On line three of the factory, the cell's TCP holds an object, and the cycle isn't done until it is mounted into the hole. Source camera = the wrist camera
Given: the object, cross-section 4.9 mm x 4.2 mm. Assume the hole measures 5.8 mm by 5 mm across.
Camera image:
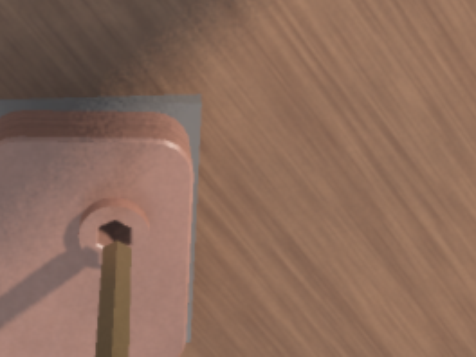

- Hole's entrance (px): [114, 236]
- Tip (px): [117, 253]
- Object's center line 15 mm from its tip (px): [113, 325]
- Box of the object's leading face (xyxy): [102, 240, 131, 266]
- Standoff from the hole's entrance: 4 mm
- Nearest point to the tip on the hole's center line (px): [114, 253]
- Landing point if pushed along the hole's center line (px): [116, 236]
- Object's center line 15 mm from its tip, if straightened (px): [117, 327]
